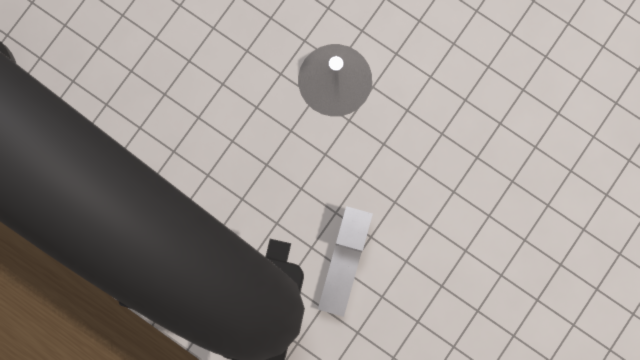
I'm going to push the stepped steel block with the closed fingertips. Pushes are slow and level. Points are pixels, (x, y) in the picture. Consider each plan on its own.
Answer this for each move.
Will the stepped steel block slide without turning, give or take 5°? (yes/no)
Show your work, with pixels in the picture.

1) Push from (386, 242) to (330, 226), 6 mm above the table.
Center of mass: (348, 250)
Looking along the push, its line passes 18 mm right of the center of mass.
Pushing on the right turns it counterclockwise.
Answer: no

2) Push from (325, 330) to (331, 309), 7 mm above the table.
Center of mass: (348, 250)
The line of the push goes through the center of mass.
That leaves almost no lever to turn it.
Answer: yes

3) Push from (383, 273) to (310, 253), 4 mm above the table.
Center of mass: (348, 250)
Looking along the push, its line passes 12 mm left of the center of mass.
Pushing on the left turns it clockwise.
Answer: no

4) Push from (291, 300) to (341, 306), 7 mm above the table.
Center of mass: (348, 250)
Looking along the push, its line passes 54 mm right of the center of mass.
Pushing on the right turns it counterclockwise.
Answer: no

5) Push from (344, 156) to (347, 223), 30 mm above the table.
Center of mass: (348, 250)
The line of the push goes through the center of mass.
That leaves almost no lever to turn it.
Answer: yes

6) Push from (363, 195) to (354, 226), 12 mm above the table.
Center of mass: (348, 250)
The line of the push goes through the center of mass.
That leaves almost no lever to turn it.
Answer: yes

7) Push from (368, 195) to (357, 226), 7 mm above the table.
Center of mass: (348, 250)
Looking along the push, its line passes 1 mm left of the center of mass.
That leaves almost no lever to turn it.
Answer: yes

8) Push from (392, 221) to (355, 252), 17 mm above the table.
Center of mass: (348, 250)
Looking along the push, its line passes 6 mm left of the center of mass.
The fingertip meets that side 55° from head-on, so it slides along it, and the force ends up near the center of mass.
Answer: yes
